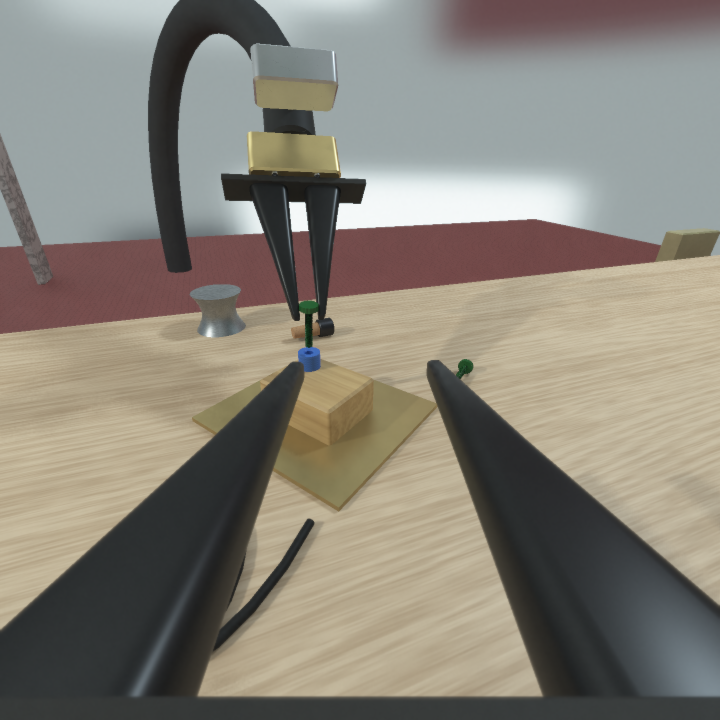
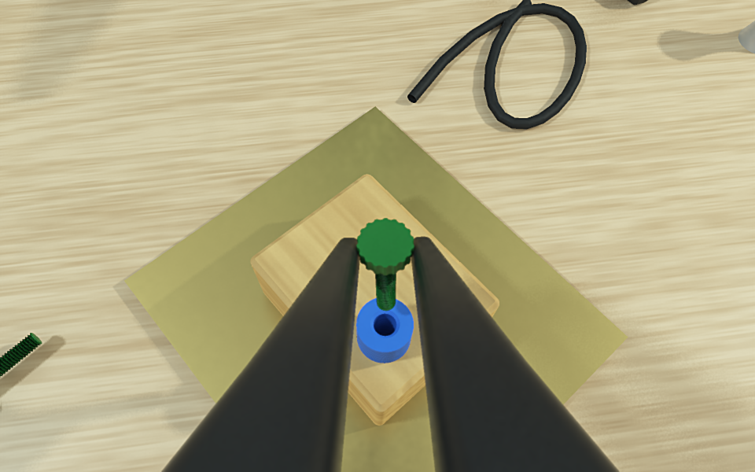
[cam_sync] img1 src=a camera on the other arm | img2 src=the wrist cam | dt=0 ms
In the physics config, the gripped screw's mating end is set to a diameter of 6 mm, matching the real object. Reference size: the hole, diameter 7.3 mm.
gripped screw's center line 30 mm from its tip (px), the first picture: [308, 311]
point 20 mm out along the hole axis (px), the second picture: [387, 301]
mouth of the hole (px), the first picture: [308, 351]
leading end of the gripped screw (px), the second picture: [386, 302]
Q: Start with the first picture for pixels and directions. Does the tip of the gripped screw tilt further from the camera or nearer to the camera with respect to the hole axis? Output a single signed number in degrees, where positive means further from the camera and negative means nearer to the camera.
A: 5
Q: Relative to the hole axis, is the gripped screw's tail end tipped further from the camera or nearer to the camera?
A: nearer
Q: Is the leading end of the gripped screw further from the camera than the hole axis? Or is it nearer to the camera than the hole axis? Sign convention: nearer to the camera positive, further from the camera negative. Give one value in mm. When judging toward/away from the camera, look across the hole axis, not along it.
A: 4.3
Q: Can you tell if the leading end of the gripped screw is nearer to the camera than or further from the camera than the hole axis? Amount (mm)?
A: nearer, 4.3 mm
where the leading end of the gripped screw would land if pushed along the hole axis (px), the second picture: [385, 310]
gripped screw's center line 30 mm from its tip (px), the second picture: [385, 253]
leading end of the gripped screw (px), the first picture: [308, 346]
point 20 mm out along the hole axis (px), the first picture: [307, 329]
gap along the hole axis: 7.4 mm
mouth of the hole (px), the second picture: [385, 323]
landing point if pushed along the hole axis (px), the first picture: [309, 354]
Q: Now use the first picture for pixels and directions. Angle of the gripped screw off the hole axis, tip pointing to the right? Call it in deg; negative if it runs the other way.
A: -2
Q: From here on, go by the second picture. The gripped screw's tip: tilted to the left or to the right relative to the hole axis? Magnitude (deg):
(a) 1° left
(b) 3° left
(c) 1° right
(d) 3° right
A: d
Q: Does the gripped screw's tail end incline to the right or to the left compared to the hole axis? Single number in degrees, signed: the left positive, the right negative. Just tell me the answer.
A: 3
